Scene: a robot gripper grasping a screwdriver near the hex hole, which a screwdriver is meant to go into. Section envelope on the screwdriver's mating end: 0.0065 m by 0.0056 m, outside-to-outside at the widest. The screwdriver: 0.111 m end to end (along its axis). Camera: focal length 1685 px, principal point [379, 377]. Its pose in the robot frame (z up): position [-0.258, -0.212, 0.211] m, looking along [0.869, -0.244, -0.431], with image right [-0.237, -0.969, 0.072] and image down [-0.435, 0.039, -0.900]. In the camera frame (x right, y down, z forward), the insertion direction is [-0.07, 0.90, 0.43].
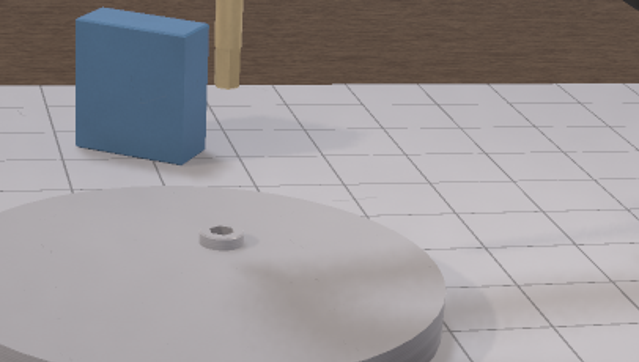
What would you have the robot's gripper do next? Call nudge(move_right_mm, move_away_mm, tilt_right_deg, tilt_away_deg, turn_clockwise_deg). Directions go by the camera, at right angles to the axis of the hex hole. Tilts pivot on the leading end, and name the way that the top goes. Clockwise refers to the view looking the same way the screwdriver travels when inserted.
nudge(0.0, 0.0, 0, 0, 0)
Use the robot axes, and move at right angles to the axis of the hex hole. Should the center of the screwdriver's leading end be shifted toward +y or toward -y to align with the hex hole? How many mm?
0.0 mm
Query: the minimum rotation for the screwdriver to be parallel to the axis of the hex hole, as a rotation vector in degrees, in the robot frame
[0, 0, 0]
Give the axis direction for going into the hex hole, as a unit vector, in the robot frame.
[0.00, 0.00, -1.00]
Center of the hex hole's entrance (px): [221, 230]
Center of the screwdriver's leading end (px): [226, 86]
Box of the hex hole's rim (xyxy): [209, 226, 234, 235]
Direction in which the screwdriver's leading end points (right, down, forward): [-0.07, 0.90, 0.43]
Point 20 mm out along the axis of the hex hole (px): [224, 155]
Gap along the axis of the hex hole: 37.6 mm
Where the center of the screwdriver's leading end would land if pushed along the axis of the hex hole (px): [221, 230]
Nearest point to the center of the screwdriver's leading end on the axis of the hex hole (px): [226, 86]
